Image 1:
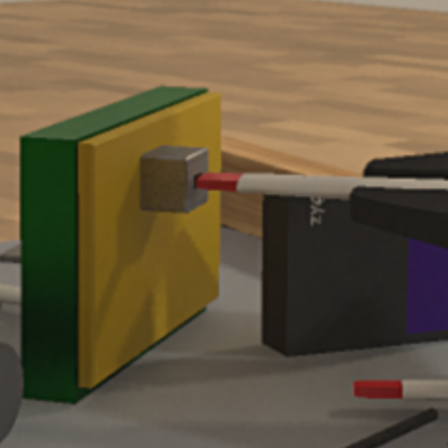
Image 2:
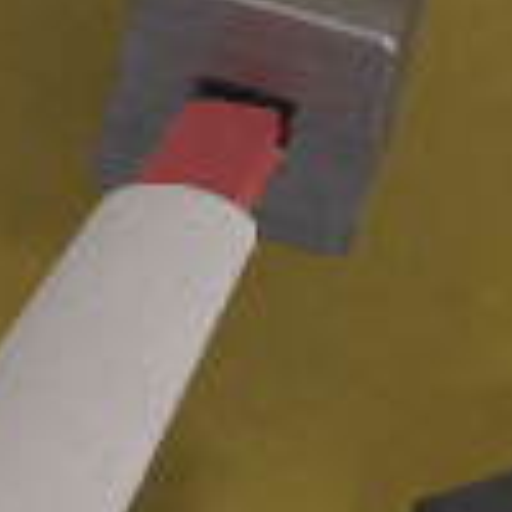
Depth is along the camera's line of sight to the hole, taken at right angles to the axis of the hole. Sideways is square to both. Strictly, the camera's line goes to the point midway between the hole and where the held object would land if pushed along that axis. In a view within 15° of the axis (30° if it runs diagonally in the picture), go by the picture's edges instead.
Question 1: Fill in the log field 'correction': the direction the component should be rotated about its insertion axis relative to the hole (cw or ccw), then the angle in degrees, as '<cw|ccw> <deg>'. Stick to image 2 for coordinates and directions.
cw 8

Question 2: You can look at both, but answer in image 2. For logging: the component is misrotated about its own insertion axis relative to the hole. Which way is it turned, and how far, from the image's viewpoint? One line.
counterclockwise 8 degrees

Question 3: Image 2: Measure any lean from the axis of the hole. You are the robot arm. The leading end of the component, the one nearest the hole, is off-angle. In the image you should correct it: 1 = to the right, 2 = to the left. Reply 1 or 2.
2

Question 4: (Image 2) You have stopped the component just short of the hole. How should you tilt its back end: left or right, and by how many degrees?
Right, 2°

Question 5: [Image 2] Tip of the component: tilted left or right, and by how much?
Right by 2°

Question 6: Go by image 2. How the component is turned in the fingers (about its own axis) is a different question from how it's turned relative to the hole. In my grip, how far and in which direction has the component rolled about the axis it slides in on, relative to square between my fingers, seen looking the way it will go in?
6° clockwise
